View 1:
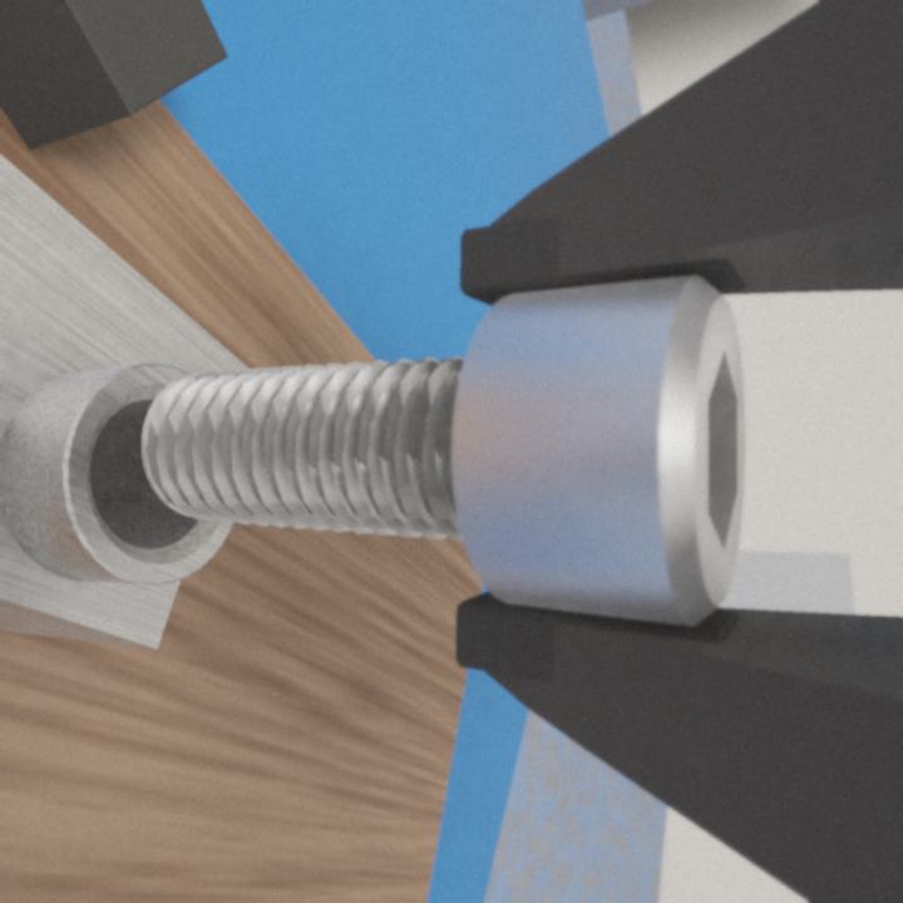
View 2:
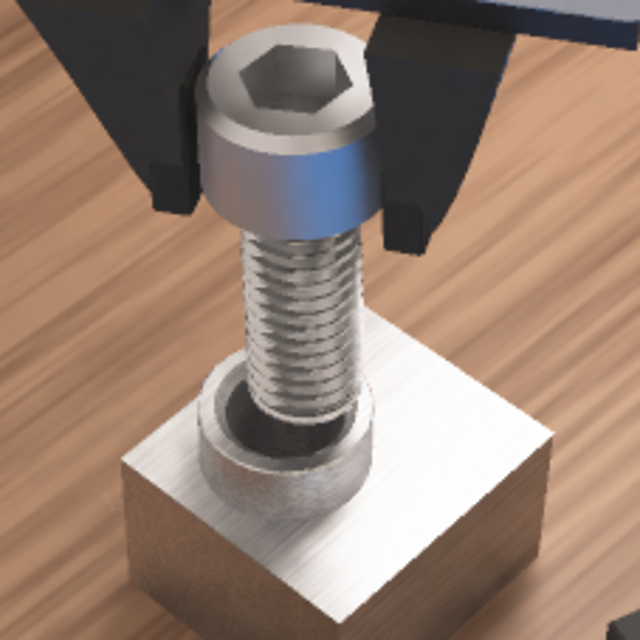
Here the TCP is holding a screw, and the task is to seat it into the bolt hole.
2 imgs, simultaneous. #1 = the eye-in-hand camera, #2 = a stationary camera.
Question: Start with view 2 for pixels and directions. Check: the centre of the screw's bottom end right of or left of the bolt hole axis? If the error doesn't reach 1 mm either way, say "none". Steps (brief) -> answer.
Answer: Tip at (306, 385), bolt hole at (285, 404)
Gap along the axis ≈ 6.3 mm
Pushed straight in, it lands at (305, 409)
Its miss has a component of 19.9 px right
Scale that way ≈ 5.84 px/mm
Offset = 19.9 / 5.84 = 3.4 mm
So: right

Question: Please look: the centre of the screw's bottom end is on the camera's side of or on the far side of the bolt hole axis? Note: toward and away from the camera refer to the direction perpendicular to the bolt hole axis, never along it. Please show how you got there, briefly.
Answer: View 2: tip at (306, 385), bolt hole at (285, 404)
View 1: tip at (200, 445), bolt hole at (166, 473)
Let g be the gap along the axis, d the offset away from view 2's camera, and s the offset to the right in view 2
s ≈ 3.4 mm
In view 2 it looks 3.2 mm out along the axis: 0.65 g + 0.76 d = 3.2
In view 1 it looks 4.3 mm out along the axis: 0.67 g - 0.71 d - 0.2 s = 4.3
Solving: g = 6.2 mm, d = -1.1 mm
So: camera's side

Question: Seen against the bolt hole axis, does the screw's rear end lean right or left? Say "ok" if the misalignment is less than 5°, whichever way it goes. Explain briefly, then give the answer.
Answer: Tip at (306, 385)
50 mm back along its center line: (298, 161)
If it were straight, that would be at (308, 175)
The difference has a component of 10.3 px left
At about 6.42 px/mm, that's 10.3 / 6.42 = 1.6 mm
Its rear end leans asin(1.6 / 50) = 2° that way, so its tip points right
So: ok

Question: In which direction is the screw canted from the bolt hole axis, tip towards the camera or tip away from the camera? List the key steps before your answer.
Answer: If it were straight, the screw would be seen about 41° from end-on
It's seen about 45° from end-on
Its rear end leans 45 - 41 = 4° away from the camera, so its tip points towards the camera
So: towards
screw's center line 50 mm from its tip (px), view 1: (550, 449)
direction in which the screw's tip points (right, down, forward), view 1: [-0.87, -0.01, 0.49]
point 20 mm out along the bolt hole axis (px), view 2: (286, 326)
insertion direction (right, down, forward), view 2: [0.02, 0.66, 0.75]
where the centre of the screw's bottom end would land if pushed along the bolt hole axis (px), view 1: (166, 447)

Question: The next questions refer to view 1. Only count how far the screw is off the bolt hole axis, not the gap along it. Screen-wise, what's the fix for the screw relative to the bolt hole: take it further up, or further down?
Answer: Take it further down on the screen.

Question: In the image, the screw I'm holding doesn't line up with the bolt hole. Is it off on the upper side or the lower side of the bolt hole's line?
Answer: upper
